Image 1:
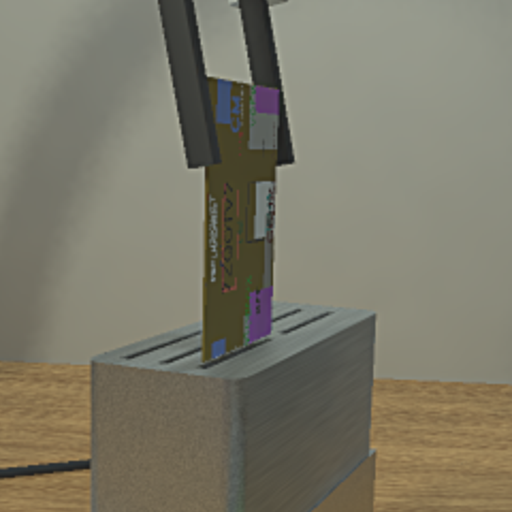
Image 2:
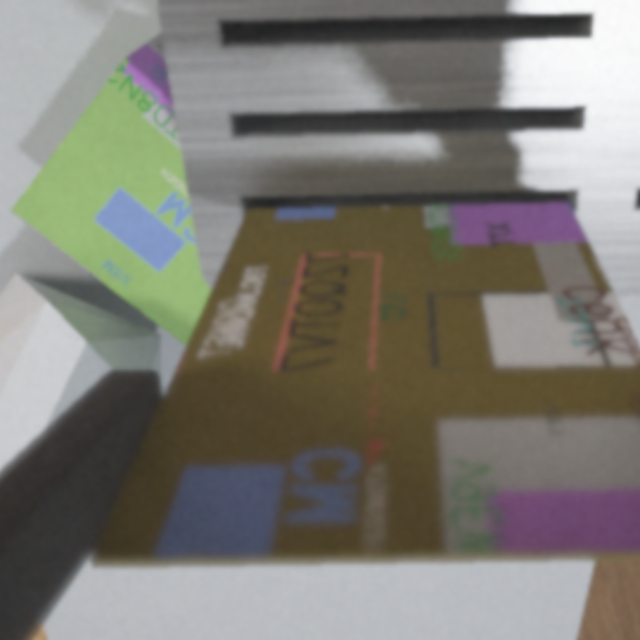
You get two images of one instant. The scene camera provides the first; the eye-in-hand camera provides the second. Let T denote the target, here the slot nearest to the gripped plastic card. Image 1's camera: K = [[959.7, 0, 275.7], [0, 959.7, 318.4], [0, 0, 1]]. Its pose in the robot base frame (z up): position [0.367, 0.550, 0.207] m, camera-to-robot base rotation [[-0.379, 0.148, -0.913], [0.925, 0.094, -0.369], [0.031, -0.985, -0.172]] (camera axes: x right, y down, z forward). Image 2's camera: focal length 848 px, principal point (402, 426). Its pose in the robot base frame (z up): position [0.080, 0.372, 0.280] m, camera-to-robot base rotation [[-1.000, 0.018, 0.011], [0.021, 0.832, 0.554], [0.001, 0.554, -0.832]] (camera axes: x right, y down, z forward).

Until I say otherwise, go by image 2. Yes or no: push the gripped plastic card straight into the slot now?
Yes. It's lined up and straight, so push it straight in.
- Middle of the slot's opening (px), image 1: (238, 351)
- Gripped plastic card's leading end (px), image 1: (239, 347)
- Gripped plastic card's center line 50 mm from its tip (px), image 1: (242, 196)
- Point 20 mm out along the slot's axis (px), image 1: (240, 292)
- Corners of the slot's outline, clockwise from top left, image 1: (196, 367), (266, 337), (275, 338), (205, 368)
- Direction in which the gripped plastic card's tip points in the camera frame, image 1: [-0.03, 0.98, 0.17]
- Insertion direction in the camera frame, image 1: [-0.03, 0.98, 0.17]
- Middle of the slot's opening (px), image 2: (409, 204)
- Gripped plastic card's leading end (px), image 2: (408, 208)
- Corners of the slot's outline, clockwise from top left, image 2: (241, 198), (576, 191), (575, 209), (244, 216)
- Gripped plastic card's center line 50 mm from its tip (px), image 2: (410, 352)
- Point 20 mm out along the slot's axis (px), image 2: (409, 249)
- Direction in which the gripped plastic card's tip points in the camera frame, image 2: [0.00, -0.55, 0.83]
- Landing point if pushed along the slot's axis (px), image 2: (408, 205)
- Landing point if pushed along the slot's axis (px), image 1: (239, 351)
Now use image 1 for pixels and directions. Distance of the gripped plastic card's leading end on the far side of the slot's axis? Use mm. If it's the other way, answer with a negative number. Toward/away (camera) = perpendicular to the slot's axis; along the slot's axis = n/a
-0.2
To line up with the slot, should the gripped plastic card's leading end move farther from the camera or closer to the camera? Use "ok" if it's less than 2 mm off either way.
ok
